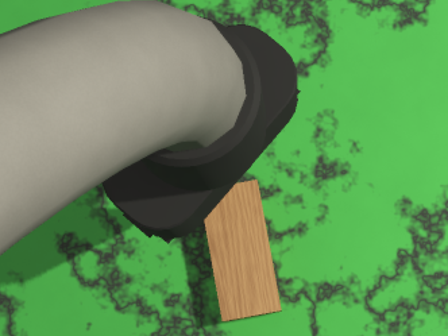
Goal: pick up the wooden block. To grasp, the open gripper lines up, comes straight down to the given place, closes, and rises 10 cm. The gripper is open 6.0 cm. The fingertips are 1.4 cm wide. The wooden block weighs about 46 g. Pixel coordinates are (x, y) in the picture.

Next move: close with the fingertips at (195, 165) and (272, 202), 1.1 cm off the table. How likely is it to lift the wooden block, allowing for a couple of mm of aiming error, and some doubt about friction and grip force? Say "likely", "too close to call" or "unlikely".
unlikely
